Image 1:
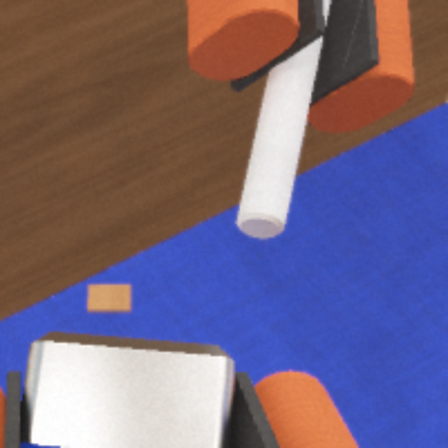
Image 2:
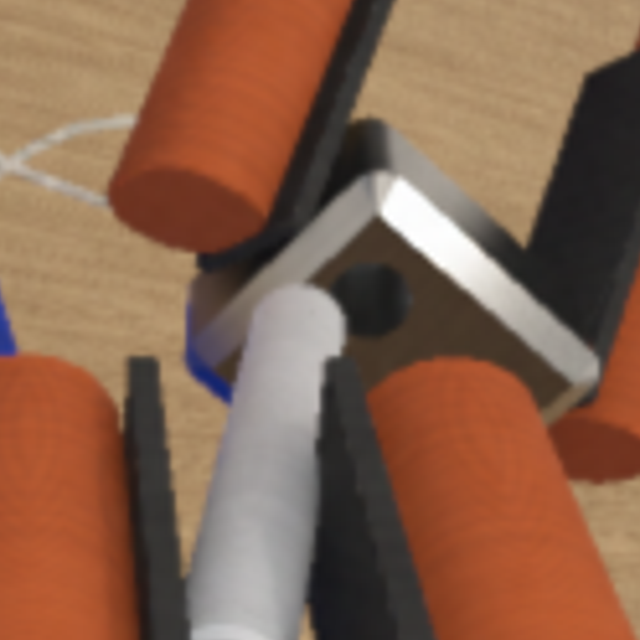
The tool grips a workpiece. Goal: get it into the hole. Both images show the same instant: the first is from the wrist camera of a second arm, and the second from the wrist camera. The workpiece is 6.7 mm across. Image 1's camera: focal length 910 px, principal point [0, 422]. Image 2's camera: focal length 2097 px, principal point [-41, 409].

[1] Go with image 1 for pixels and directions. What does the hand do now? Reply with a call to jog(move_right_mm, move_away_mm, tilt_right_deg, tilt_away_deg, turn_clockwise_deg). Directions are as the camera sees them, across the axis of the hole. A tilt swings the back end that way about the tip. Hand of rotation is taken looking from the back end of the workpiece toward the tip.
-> jog(-9.4, 0.2, -6, -1, 0)
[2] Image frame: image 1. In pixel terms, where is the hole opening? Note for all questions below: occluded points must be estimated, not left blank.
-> [179, 357]
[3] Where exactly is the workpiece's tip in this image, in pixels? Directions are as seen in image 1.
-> [259, 228]
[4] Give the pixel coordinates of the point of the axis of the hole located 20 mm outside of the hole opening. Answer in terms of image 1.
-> [192, 227]
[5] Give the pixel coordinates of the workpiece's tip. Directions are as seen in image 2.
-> [298, 325]
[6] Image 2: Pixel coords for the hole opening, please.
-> [369, 300]
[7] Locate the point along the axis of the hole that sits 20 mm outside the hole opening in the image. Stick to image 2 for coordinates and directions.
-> [384, 408]
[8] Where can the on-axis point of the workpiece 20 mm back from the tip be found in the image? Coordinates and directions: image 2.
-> [276, 434]
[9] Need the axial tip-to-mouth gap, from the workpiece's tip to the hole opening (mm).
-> 20.2
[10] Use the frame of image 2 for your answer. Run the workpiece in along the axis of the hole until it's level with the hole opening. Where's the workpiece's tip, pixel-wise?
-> [292, 224]
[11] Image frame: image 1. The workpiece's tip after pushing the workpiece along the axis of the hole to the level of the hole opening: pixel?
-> [248, 361]
